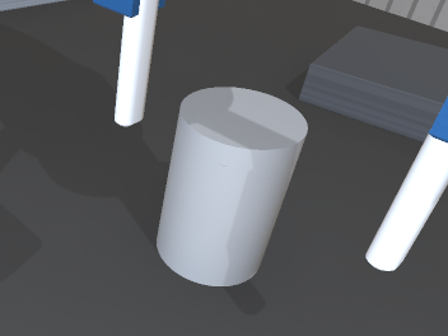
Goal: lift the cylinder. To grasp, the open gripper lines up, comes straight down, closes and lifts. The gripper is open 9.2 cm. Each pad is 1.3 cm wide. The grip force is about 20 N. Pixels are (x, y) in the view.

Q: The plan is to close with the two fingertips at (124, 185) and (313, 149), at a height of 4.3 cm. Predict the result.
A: It's held firmly, and lifts cleanly.
